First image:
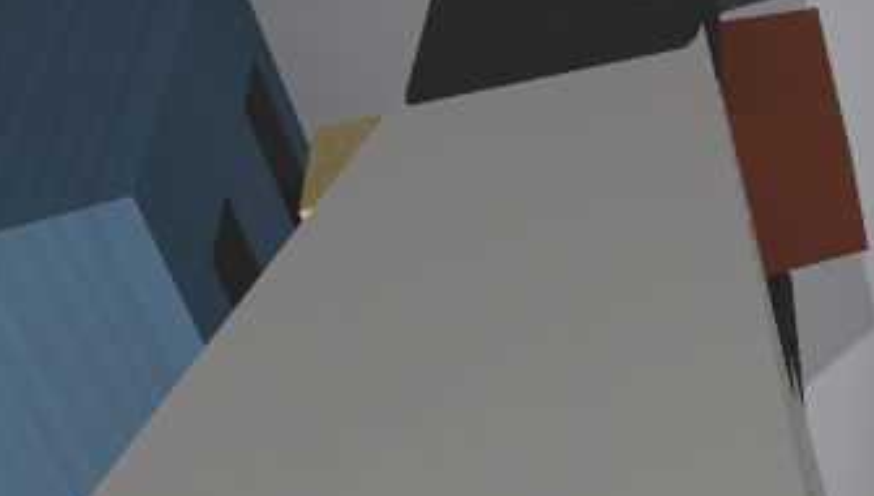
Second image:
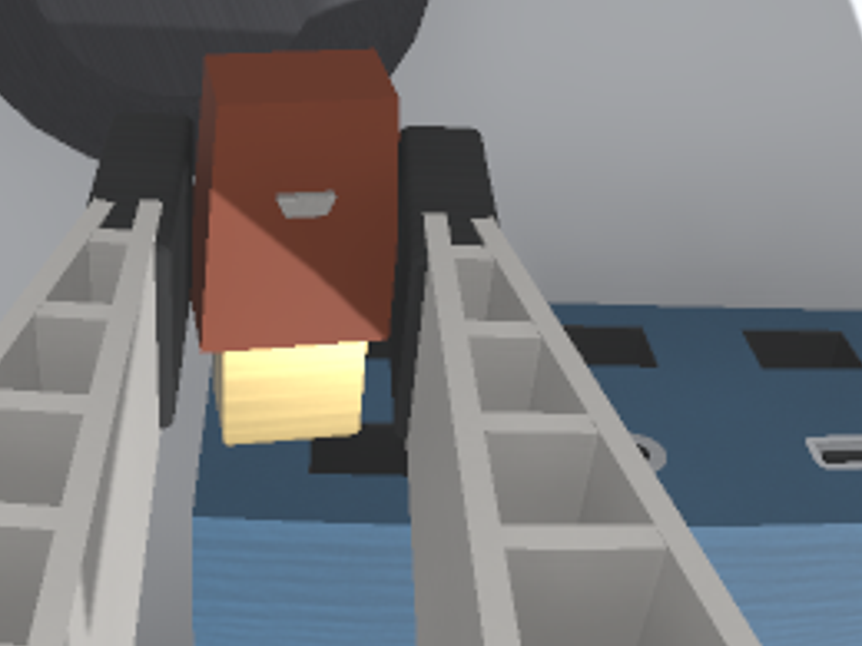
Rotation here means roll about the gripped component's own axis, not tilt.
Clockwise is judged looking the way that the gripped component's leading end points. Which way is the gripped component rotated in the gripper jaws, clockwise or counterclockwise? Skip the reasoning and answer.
counterclockwise
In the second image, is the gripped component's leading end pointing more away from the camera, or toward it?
away
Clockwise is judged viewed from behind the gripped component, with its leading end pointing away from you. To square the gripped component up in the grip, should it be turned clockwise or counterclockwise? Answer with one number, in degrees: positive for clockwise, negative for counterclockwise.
11
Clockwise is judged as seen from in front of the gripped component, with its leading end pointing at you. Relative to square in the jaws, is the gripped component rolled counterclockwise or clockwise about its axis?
clockwise
